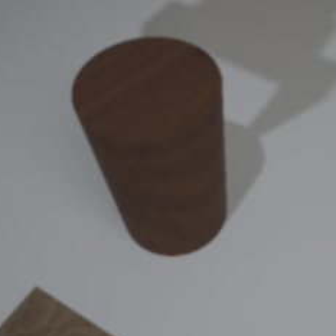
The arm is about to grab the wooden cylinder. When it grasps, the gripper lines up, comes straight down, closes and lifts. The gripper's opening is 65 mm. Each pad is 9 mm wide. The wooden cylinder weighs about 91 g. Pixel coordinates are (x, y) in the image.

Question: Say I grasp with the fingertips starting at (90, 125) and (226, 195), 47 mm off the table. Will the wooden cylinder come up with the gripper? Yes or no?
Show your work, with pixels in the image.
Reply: Way in: clear.
The fingers overlap it by 33 mm from their tips.
Width at the pads: 48 mm
Once gripped, the pads press on it about 5° from head-on.
Weight: about 91 g
Center of mass: (164, 158), 6 mm horizontally from the middle of where it's gripped
The pads can hold that.
Answer: Yes
